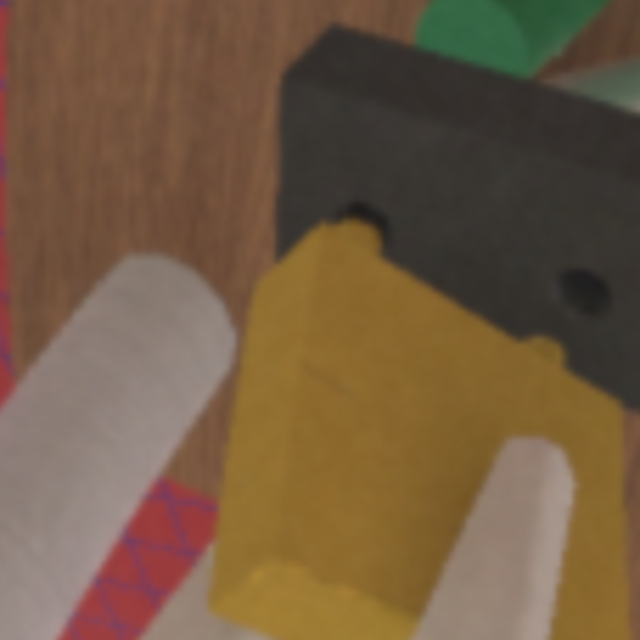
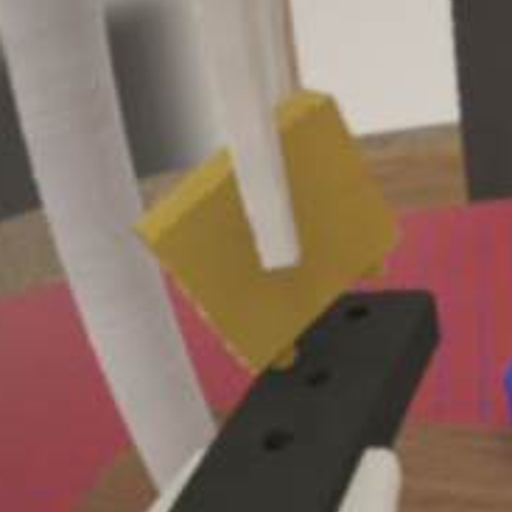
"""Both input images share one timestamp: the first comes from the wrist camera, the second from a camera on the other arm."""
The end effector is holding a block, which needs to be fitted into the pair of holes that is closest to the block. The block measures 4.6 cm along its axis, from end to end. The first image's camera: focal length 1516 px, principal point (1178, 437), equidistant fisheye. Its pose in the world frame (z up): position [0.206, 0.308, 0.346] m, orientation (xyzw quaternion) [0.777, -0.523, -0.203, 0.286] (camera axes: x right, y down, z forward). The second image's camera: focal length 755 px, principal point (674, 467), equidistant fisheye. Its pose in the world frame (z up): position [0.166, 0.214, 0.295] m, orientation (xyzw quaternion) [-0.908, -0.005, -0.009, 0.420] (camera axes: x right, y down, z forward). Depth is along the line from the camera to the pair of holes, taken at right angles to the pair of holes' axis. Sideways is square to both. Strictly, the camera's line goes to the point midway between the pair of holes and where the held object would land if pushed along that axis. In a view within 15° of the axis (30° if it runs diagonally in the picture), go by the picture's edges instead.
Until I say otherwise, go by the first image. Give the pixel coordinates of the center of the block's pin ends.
(449, 297)

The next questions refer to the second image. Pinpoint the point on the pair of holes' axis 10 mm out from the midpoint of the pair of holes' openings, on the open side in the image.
(328, 303)

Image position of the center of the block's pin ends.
(330, 315)

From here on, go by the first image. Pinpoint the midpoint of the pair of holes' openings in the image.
(470, 261)

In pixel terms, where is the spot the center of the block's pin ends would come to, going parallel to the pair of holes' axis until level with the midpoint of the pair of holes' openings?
(470, 261)

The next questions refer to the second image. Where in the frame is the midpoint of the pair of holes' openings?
(337, 341)

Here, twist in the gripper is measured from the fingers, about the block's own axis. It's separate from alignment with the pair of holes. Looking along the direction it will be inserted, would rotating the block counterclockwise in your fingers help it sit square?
No

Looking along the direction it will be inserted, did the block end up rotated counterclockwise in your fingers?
Yes

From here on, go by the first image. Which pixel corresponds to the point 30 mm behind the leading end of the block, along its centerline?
(434, 522)

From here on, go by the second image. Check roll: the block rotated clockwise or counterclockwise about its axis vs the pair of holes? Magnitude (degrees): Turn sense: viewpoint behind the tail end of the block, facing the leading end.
Clockwise, 38 deg

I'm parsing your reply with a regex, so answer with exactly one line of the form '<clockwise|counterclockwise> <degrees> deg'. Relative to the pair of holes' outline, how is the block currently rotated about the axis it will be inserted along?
clockwise 38 deg

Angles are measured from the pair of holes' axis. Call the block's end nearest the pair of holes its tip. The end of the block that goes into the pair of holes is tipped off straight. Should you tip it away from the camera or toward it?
toward

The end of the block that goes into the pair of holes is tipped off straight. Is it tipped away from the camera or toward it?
away

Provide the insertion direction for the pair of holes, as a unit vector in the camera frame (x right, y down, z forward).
[-0.02, 0.75, 0.66]

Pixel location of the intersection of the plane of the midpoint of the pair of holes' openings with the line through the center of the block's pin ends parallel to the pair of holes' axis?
(337, 341)

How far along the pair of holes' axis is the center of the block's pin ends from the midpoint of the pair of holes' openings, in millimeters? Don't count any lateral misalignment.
7 mm

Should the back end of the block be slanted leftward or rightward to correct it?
It should be slanted rightward.

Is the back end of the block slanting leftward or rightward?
It slants leftward.

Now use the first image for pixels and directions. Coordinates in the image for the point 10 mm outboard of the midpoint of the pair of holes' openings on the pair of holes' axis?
(438, 313)

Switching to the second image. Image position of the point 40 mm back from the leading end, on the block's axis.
(243, 181)

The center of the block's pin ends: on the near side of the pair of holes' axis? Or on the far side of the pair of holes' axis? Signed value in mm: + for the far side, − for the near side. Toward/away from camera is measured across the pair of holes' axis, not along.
0

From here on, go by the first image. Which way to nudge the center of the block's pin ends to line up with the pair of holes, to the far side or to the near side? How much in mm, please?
0 mm
